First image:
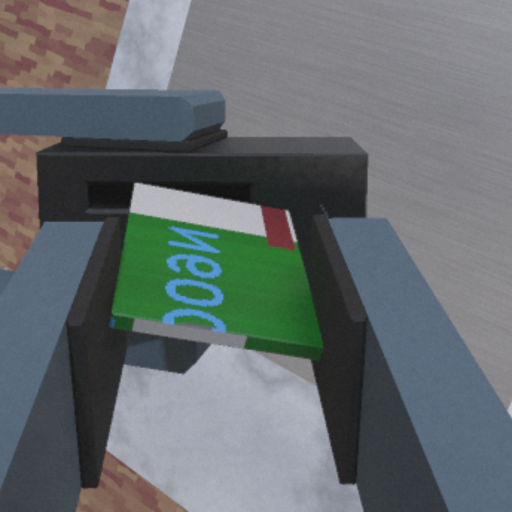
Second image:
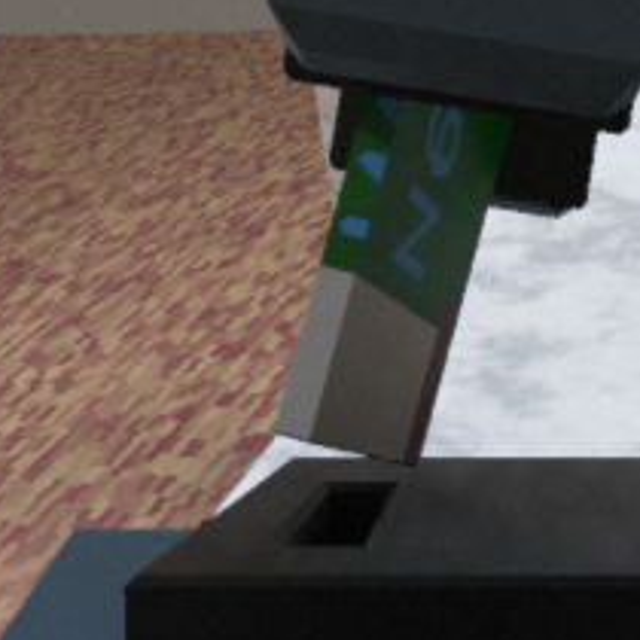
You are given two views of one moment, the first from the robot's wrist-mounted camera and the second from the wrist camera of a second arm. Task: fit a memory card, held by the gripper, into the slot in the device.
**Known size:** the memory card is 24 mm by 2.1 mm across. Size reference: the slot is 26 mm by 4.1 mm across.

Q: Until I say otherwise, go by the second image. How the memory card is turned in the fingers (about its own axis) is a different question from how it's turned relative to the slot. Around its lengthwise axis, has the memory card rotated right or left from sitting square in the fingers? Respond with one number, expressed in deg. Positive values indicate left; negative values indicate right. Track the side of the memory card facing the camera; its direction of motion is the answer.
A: +13
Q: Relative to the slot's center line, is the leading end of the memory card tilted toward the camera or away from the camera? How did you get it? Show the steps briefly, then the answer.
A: If it were straight, the memory card would be seen about 85° from end-on
It's seen about 89° from end-on
Its tail end leans 89 - 85 = 4° away from the camera, so its leading end points toward the camera
=> Toward
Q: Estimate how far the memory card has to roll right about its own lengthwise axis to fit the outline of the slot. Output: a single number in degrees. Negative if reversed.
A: +13
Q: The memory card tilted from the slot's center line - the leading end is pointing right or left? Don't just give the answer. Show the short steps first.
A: Leading end at (355, 453)
20 mm back along its center line: (438, 147)
If it were straight, that would be at (354, 130)
The difference has a component of 85.5 px right
At about 16.03 px/mm, that's 85.5 / 16.03 = 5.3 mm
Its tail end leans asin(5.3 / 20) = 15° that way, so its leading end points left
=> Left
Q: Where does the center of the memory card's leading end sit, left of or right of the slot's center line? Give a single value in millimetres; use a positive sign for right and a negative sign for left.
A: +0.7
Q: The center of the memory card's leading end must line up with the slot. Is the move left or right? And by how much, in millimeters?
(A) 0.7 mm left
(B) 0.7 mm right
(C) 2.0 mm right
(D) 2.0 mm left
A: A
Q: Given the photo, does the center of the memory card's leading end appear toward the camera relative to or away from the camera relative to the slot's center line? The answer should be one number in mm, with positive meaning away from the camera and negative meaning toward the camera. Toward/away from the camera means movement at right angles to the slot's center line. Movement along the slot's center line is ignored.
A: +7.0
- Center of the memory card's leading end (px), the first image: (211, 202)
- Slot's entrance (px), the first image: (167, 197)
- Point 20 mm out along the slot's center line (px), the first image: (145, 230)
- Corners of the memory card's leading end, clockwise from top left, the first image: (135, 182), (288, 210), (284, 222), (132, 194)
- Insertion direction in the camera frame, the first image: [0.07, -0.15, 0.99]
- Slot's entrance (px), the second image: (342, 508)
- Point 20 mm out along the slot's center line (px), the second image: (341, 155)
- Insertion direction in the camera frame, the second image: [0.00, 1.00, 0.03]
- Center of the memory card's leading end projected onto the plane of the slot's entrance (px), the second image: (355, 492)
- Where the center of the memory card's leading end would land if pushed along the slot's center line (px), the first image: (212, 199)
